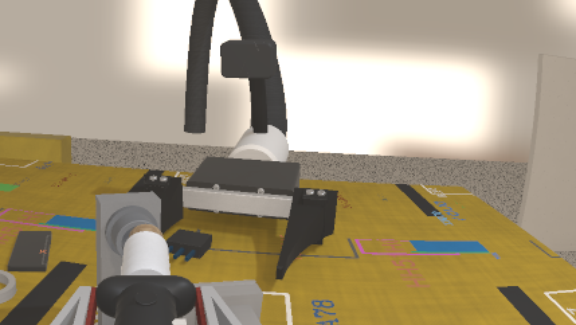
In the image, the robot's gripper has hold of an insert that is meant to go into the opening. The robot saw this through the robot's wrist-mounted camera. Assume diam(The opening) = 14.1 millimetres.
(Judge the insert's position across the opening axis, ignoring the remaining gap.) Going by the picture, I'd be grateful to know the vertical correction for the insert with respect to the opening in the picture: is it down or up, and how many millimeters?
Down, 7 mm

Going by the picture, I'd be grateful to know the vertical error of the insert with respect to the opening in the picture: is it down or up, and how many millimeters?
Up, 7 mm

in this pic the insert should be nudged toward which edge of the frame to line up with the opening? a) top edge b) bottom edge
b

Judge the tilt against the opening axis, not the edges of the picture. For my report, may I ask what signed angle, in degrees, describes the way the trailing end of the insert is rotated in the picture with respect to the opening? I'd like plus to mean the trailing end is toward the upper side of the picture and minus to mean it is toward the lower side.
-5.9°

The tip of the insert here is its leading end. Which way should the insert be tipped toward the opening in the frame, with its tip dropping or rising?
dropping

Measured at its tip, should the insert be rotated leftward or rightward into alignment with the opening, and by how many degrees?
Leftward, 15.0°
